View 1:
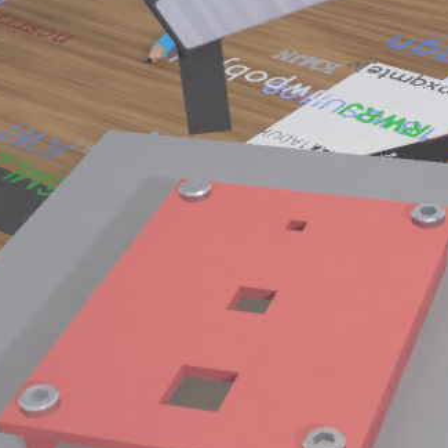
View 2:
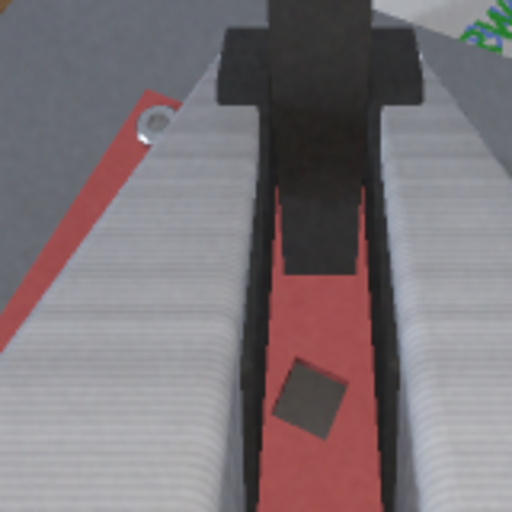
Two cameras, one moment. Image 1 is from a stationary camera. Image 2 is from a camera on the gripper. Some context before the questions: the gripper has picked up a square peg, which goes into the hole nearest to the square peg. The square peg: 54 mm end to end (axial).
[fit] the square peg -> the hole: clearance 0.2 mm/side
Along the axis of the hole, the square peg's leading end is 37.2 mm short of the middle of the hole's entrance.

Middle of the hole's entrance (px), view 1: [251, 299]
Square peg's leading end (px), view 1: [209, 123]
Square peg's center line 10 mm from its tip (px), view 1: [202, 70]
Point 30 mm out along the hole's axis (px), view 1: [235, 160]
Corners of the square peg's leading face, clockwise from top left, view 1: [187, 115], [229, 111], [231, 131], [189, 135]
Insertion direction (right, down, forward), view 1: [0.05, 0.84, 0.54]
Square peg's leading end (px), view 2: [319, 241]
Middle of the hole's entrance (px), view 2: [310, 397]
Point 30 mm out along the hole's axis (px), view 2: [308, 304]
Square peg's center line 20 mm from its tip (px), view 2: [319, 143]
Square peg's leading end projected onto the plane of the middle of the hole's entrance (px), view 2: [319, 367]
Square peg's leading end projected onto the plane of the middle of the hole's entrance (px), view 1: [232, 298]
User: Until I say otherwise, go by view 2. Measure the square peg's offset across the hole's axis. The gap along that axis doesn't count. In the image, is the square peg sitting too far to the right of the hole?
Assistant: Yes
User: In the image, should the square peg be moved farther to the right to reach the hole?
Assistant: No
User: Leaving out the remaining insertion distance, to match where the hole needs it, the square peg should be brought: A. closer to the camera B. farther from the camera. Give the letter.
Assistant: A
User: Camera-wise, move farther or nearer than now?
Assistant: Nearer
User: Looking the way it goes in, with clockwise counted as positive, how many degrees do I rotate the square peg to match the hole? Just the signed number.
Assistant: +24
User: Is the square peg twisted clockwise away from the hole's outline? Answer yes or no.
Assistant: No
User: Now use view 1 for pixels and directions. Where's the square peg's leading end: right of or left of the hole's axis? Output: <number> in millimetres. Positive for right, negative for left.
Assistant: -3.6
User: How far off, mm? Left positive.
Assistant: 3.6 mm
